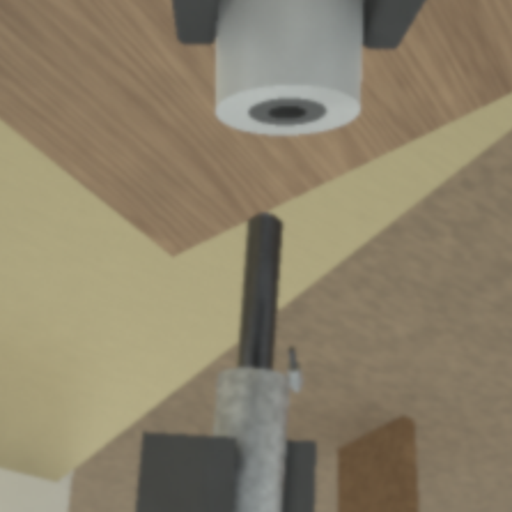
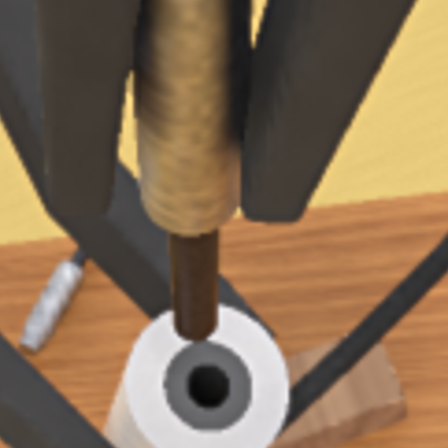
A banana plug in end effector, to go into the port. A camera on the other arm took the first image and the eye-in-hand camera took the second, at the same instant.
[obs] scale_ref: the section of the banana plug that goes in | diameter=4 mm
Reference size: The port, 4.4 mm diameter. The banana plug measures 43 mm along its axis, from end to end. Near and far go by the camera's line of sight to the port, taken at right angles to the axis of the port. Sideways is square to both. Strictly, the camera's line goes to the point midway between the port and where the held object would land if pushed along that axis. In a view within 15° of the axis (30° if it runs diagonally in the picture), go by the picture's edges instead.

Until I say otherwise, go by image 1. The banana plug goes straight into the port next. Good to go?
No. Swing the banana plug's back end 3° right and 14° farther from the camera, pivoting on its tip. Move the banana plug 2 mm right and 3 mm farther from the camera. Then slide it straight in.
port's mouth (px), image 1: [287, 112]
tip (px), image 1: [265, 218]
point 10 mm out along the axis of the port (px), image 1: [285, 205]
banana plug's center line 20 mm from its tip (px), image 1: [252, 396]
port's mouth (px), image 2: [208, 386]
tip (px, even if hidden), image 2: [195, 324]
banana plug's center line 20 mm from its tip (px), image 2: [192, 167]
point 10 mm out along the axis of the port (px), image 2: [232, 340]
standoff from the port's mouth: 12 mm
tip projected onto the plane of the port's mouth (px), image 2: [169, 381]
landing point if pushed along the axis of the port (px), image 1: [267, 102]
